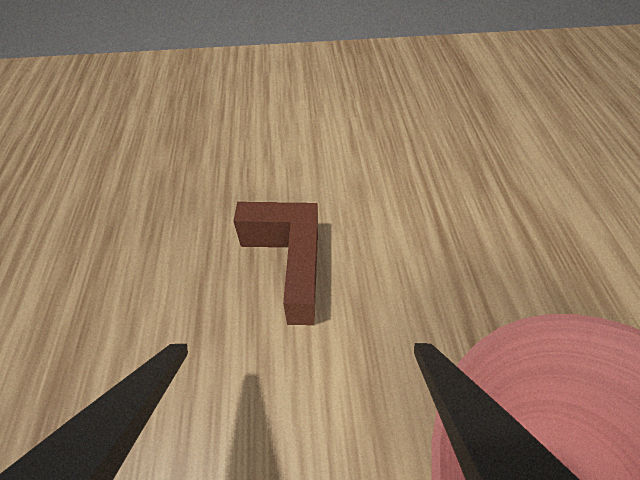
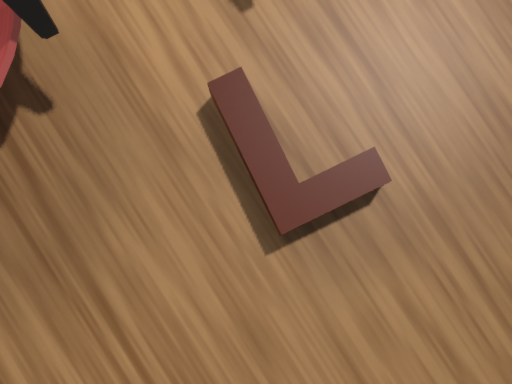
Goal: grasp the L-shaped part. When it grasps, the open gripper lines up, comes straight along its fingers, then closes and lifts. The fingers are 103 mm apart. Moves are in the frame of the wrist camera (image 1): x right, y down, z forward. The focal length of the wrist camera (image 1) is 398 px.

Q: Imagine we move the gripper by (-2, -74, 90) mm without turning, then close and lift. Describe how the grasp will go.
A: The fingers miss it, and close on air.

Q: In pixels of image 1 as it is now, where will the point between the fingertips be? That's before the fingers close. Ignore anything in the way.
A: (304, 203)

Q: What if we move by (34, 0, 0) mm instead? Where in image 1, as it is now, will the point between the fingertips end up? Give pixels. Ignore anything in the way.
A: (375, 348)

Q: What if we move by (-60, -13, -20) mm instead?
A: (149, 328)

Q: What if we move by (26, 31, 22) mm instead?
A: (354, 396)

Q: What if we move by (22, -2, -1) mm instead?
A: (350, 343)
